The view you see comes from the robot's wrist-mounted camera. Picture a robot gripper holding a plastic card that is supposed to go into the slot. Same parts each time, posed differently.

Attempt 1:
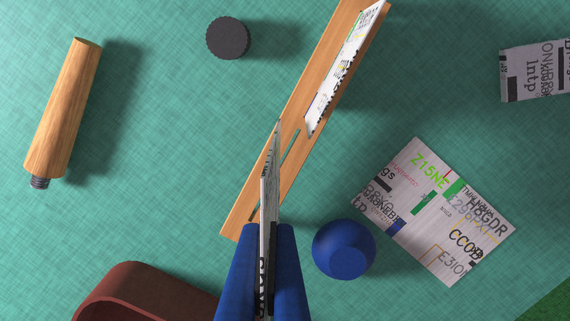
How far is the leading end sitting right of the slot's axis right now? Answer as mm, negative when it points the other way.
+3
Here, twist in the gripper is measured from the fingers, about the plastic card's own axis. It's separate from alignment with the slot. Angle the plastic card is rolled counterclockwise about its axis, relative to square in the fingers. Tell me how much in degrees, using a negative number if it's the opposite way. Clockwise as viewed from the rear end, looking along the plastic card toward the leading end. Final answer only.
0
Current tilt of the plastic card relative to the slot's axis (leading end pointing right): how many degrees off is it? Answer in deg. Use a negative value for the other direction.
0
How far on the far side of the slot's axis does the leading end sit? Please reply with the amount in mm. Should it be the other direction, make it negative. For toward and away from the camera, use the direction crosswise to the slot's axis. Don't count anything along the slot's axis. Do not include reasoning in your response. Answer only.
-7
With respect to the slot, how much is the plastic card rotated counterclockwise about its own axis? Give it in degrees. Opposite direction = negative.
+27
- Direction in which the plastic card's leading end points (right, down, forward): [0.03, -0.25, 0.97]

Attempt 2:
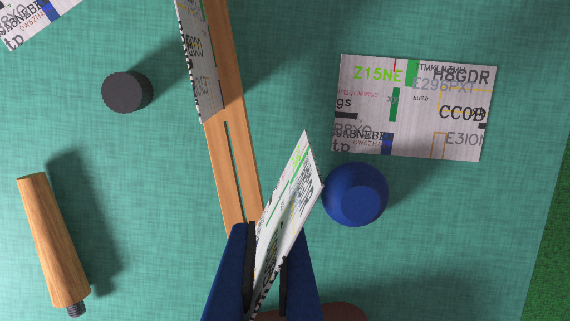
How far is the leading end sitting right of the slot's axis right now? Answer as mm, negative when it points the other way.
+20
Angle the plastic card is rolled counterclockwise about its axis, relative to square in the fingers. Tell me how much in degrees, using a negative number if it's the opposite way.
-25
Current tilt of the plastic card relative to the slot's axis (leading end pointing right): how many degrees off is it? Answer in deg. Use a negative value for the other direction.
+1
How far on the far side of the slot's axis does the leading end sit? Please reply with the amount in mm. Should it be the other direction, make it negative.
-8
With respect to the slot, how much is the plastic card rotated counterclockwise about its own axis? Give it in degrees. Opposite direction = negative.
-35
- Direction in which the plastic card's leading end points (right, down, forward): [0.00, -0.22, 0.98]

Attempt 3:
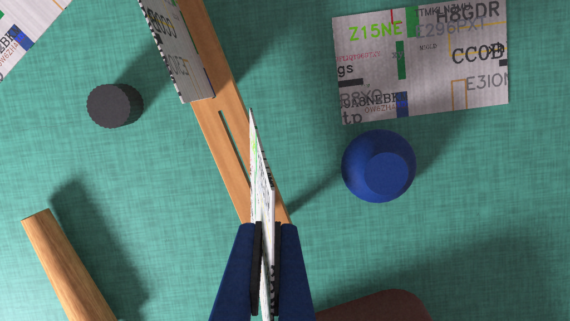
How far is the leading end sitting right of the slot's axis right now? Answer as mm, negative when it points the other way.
+4
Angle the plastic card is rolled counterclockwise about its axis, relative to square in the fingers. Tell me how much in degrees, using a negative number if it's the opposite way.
0
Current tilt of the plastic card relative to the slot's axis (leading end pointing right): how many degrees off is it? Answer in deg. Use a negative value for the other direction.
-9
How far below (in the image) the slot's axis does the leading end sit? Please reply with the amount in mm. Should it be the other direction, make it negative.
-1
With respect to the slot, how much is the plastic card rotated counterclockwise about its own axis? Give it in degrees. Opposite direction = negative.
-22
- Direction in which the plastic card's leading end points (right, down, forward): [-0.14, -0.33, 0.93]

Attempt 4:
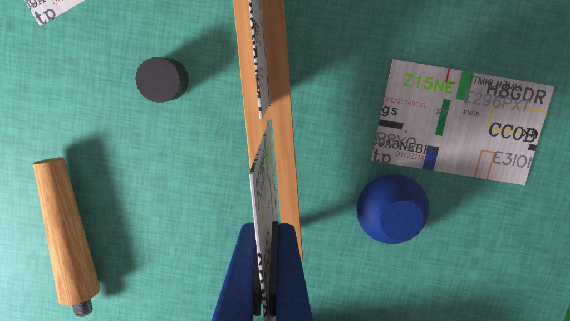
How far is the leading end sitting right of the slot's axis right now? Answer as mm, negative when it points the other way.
0
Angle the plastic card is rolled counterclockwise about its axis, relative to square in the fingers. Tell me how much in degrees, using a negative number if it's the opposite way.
+6
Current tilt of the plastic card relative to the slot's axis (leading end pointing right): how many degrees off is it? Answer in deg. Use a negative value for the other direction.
0
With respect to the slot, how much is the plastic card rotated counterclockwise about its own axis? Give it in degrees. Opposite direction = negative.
0
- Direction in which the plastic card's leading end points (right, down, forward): [0.00, -0.22, 0.98]

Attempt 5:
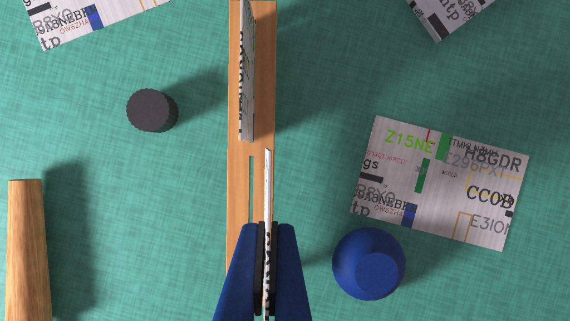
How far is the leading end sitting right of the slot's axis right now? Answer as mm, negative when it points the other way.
+7
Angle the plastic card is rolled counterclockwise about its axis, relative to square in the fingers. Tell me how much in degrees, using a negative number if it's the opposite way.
0
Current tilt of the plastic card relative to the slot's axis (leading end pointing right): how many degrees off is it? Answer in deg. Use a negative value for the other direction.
-3
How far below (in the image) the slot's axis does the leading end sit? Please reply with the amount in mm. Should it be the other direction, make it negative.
-4
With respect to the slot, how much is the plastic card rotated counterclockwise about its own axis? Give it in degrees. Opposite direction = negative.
0
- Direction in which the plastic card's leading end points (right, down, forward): [-0.06, -0.04, 1.00]

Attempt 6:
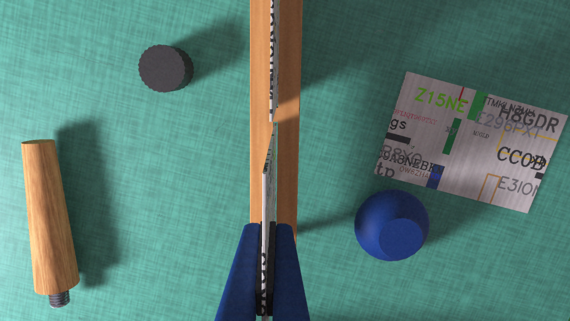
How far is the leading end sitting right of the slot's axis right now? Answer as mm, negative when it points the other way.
0
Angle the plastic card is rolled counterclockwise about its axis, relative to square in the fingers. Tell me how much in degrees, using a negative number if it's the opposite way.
0
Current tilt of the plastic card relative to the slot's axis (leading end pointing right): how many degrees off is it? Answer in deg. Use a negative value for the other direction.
0
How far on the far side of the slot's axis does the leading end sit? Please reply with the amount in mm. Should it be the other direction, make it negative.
0
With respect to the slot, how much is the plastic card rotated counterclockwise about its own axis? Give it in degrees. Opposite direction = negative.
0
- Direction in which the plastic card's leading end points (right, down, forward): [0.00, -0.22, 0.98]
